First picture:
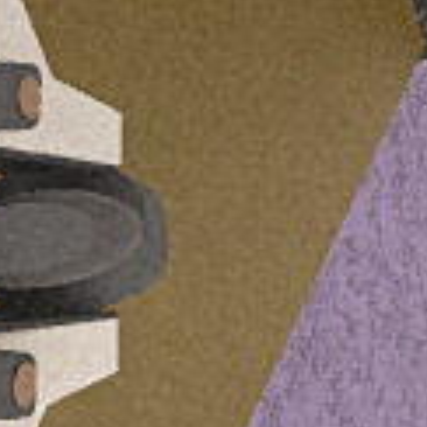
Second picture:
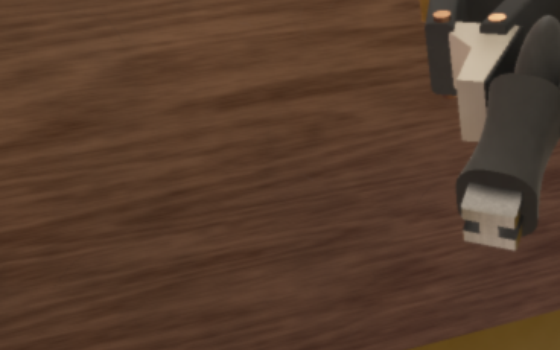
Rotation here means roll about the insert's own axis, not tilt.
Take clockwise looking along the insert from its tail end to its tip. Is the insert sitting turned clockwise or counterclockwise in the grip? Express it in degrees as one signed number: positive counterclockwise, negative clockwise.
8
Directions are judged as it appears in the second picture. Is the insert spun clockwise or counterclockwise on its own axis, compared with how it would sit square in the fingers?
Clockwise
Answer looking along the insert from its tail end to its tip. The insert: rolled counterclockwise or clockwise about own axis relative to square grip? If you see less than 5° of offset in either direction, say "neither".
Counterclockwise
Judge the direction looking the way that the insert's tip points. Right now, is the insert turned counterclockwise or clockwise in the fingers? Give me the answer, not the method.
Counterclockwise
